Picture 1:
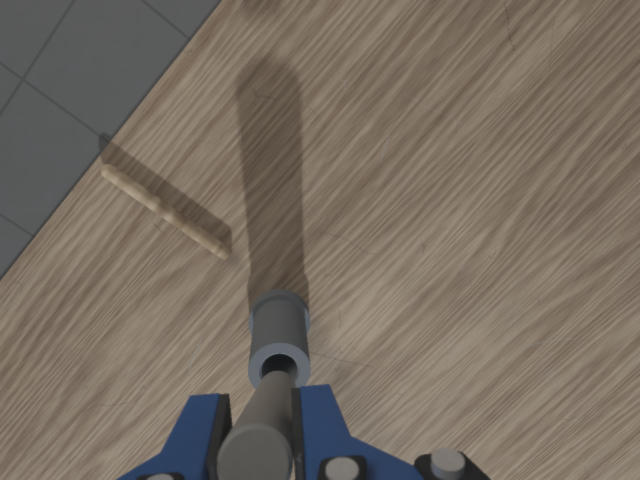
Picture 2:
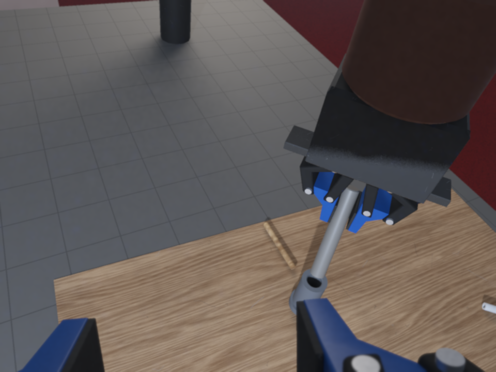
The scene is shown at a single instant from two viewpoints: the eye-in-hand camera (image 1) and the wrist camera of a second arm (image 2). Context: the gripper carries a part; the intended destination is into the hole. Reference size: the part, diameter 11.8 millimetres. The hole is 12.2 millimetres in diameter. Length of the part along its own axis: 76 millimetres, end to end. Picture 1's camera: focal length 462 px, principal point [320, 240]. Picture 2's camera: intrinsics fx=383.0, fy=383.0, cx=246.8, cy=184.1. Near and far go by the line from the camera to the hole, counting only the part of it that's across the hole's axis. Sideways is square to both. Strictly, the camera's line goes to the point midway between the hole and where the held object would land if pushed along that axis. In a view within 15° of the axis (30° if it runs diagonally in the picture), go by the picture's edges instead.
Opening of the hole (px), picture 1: [279, 371]
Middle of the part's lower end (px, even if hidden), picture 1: [277, 389]
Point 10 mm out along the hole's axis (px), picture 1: [279, 388]
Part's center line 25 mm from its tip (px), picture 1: [273, 404]
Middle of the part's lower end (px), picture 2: [317, 274]
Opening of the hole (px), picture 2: [314, 280]
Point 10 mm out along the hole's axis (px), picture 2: [317, 274]
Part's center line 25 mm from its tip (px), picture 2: [327, 247]
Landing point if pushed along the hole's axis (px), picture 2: [313, 280]
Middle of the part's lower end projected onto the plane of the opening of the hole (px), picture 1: [277, 372]
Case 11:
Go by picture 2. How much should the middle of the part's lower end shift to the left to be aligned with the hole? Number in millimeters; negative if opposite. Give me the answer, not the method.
-0.5
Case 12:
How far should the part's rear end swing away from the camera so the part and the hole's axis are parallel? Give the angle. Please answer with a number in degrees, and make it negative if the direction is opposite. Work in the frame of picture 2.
-25
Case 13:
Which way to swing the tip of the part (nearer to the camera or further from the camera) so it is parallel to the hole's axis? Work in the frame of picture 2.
Further
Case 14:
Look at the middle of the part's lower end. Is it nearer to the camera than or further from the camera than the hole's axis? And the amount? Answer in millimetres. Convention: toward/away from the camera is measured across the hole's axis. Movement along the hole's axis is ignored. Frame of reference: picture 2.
Nearer, 0.6 mm
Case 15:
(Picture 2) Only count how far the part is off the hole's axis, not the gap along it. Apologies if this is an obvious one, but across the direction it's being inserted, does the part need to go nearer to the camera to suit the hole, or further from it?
further
